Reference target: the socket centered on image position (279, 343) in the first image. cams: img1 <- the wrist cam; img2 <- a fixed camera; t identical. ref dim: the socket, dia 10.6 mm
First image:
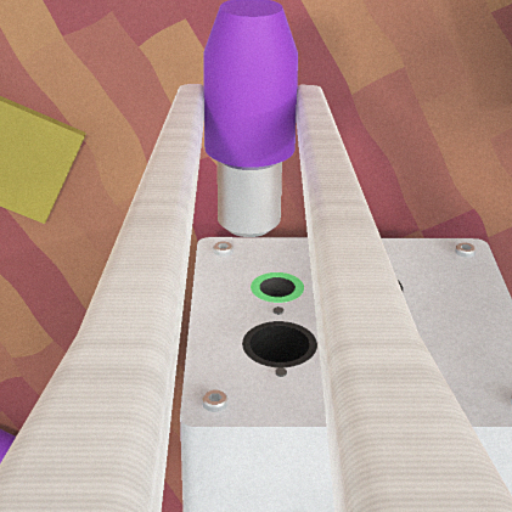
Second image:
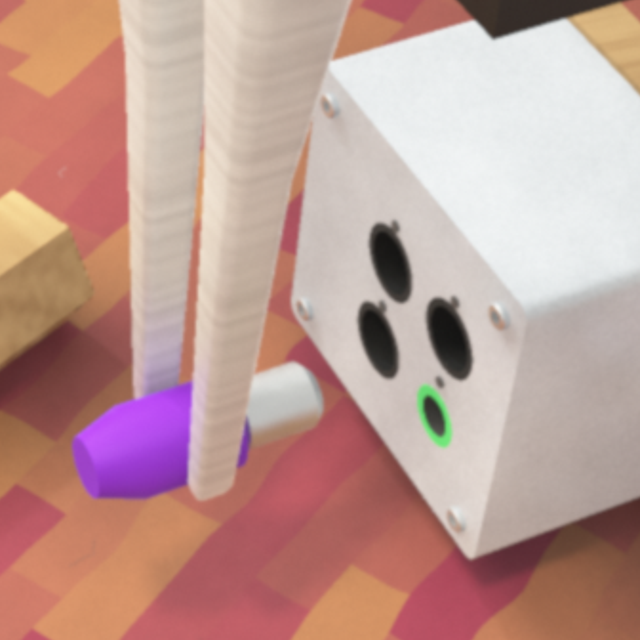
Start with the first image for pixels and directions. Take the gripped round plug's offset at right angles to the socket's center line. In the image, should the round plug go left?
No
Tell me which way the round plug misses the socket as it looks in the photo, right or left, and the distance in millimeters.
Left, 5.5 millimeters
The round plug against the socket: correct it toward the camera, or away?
away
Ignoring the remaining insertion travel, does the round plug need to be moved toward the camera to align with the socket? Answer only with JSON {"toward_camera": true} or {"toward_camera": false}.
{"toward_camera": false}
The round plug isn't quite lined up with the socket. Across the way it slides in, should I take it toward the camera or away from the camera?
away
